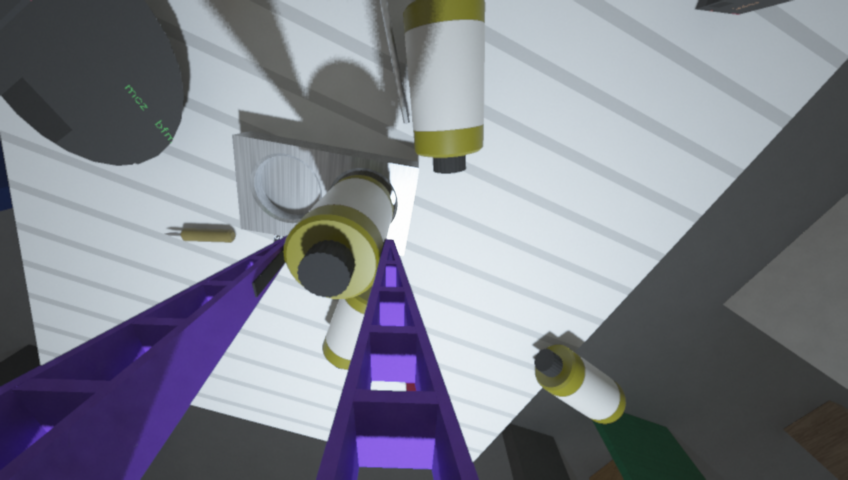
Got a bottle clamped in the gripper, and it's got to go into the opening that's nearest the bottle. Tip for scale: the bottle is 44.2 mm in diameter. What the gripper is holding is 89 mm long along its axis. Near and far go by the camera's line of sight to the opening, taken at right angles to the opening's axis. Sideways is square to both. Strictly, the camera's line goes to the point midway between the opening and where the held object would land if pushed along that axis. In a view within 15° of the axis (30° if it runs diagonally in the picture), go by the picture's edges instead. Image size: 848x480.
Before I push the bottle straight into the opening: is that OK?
Yes. It's lined up and straight, so push it straight in.

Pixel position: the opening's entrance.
(363, 203)

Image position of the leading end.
(361, 206)

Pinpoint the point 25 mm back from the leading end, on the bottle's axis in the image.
(354, 220)

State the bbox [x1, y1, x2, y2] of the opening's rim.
[331, 170, 395, 232]

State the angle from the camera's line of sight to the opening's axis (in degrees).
20.9

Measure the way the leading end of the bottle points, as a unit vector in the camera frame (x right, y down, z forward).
[0.02, -0.44, 0.90]

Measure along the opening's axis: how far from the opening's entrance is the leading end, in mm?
6.8 mm

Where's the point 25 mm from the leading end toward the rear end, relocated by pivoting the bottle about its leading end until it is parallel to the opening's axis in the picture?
(354, 220)

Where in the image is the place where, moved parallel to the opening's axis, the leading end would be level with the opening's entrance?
(363, 203)

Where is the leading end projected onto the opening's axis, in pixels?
(361, 206)
